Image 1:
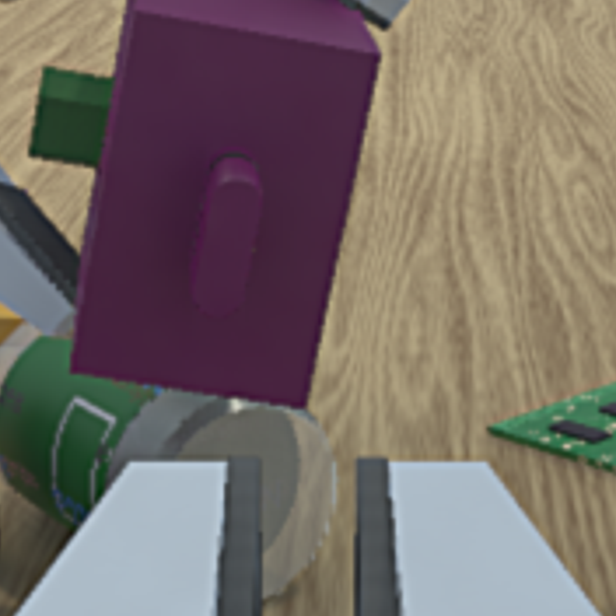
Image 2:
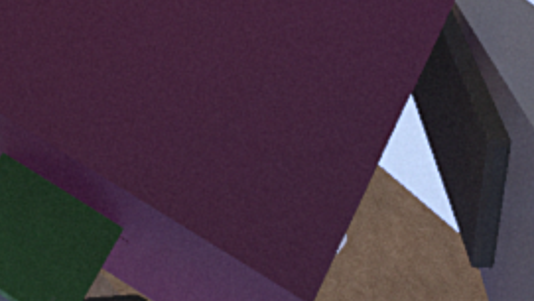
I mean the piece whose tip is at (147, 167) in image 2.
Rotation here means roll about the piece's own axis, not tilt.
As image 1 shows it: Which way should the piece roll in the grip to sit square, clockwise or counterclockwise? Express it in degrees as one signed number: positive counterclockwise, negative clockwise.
-31
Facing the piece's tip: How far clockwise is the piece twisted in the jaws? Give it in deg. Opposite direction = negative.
-31
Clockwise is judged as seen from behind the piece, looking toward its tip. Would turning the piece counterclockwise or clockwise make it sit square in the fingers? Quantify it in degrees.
31 degrees counterclockwise
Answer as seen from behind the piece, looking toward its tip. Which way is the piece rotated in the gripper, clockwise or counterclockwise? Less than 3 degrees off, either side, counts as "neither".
clockwise
